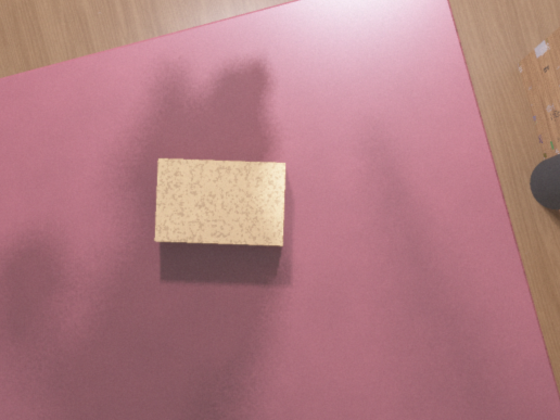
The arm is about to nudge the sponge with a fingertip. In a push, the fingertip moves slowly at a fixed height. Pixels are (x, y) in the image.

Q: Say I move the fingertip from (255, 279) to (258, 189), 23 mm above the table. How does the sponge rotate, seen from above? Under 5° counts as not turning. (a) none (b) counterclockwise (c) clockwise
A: b

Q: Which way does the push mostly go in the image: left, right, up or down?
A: up
